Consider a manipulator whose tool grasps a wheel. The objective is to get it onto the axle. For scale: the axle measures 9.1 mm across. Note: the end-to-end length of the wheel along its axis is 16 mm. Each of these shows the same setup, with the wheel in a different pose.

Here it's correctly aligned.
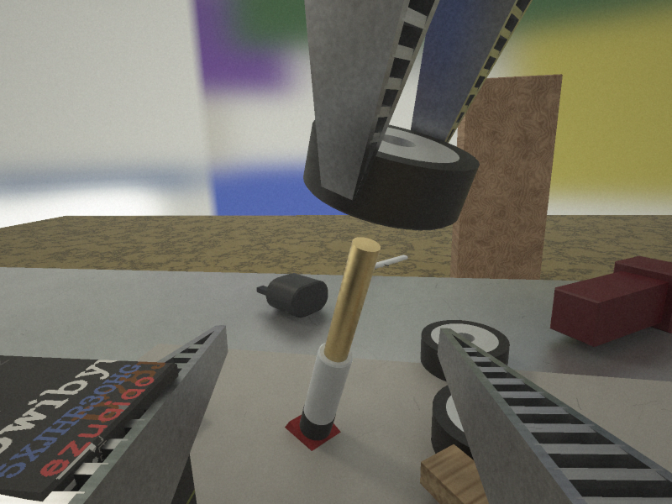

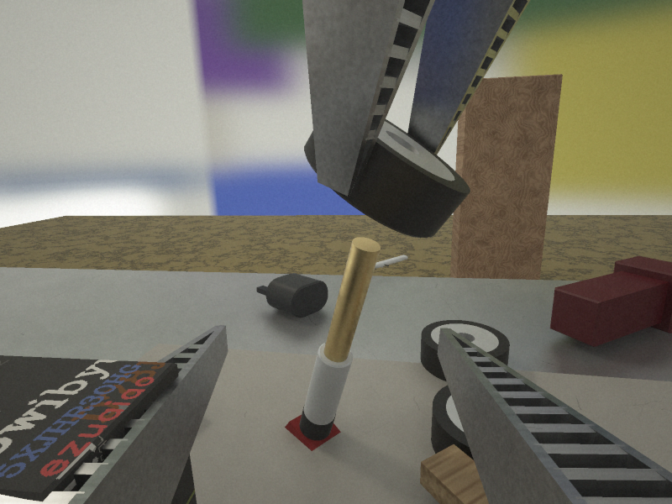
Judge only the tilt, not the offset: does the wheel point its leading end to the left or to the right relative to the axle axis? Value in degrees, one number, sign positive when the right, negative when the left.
-19.1
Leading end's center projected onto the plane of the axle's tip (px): (357, 239)
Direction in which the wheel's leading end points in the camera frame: [-0.51, 0.73, 0.45]

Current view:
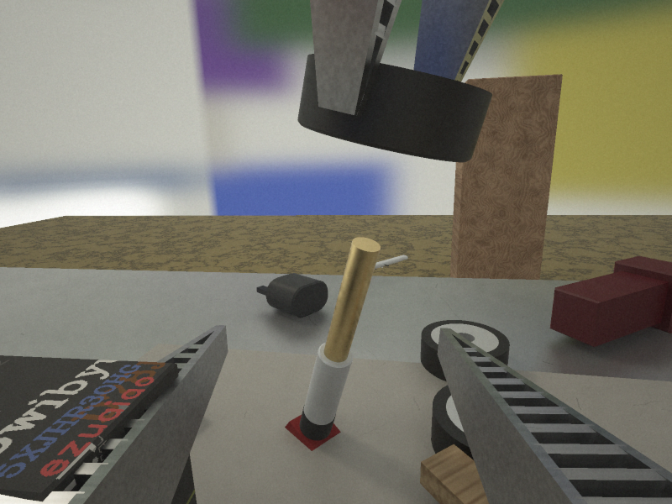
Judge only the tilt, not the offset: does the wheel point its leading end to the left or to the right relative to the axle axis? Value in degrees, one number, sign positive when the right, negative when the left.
1.5
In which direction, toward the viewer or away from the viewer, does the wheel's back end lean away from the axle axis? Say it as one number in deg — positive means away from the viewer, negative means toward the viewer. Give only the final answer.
6.9
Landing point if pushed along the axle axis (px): (354, 246)
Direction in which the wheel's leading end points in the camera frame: [-0.20, 0.91, 0.37]

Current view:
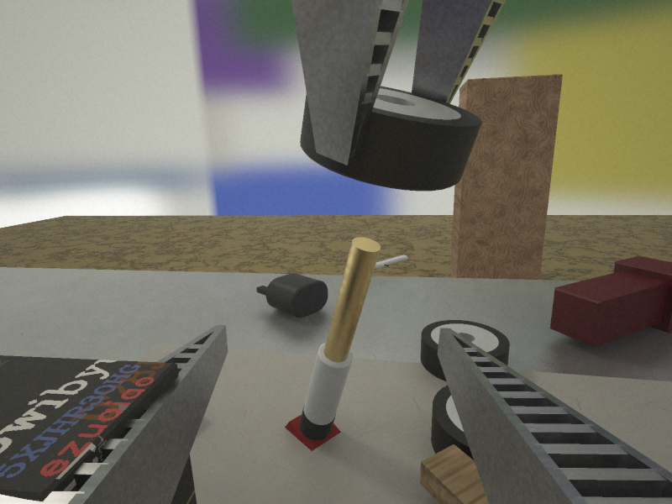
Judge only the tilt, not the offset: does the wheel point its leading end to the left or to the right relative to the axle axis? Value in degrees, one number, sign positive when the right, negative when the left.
1.2
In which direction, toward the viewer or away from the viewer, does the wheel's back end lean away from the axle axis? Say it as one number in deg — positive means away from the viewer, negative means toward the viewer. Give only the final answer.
-2.4
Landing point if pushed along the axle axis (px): (358, 239)
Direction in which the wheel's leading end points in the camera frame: [-0.18, 0.84, 0.51]

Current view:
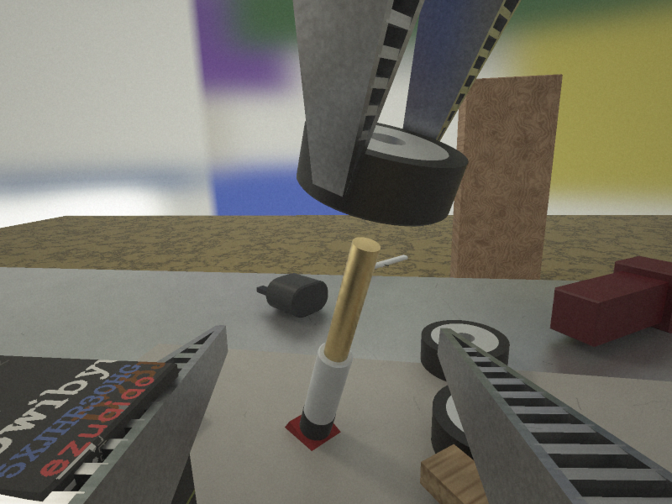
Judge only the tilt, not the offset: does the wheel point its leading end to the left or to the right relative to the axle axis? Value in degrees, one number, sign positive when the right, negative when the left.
0.2
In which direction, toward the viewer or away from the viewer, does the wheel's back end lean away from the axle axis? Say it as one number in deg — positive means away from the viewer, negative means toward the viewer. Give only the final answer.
-0.1
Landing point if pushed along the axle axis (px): (359, 239)
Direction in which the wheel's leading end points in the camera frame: [-0.20, 0.85, 0.48]
